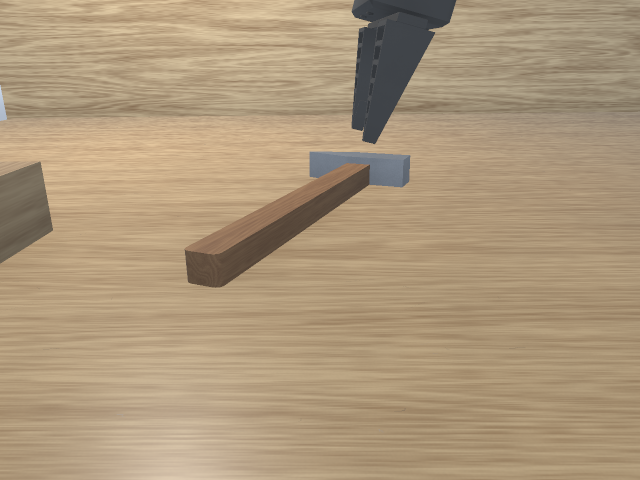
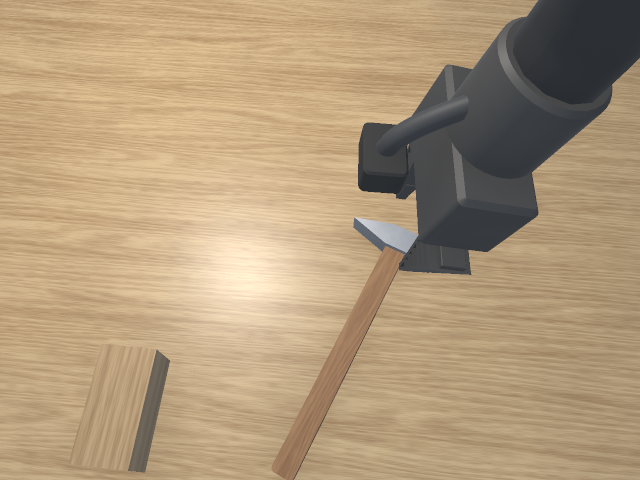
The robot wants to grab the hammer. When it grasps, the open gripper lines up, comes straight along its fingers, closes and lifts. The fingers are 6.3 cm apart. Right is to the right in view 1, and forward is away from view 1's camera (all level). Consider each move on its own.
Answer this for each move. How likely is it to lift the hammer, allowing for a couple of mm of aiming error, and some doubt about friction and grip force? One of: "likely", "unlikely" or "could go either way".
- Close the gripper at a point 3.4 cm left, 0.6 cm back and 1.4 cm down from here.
could go either way
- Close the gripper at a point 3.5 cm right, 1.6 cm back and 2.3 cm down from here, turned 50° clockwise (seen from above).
unlikely
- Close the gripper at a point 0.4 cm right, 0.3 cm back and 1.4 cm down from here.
unlikely
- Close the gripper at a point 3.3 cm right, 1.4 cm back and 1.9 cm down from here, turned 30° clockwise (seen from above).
likely
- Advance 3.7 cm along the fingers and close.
unlikely
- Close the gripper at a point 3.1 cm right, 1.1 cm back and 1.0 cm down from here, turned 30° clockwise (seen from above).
unlikely
